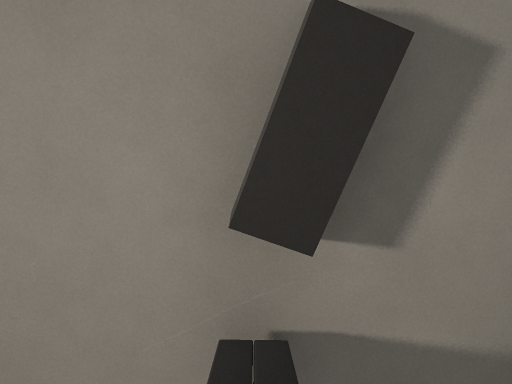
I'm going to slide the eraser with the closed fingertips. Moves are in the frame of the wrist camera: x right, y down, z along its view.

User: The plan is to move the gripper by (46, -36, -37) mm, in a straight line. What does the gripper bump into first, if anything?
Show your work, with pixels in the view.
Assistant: Path of the gripper's tip: (253, 373) to (500, 273)
Height above the table: 7 mm to 32 mm
Nothing is in the way.
Answer: Nothing
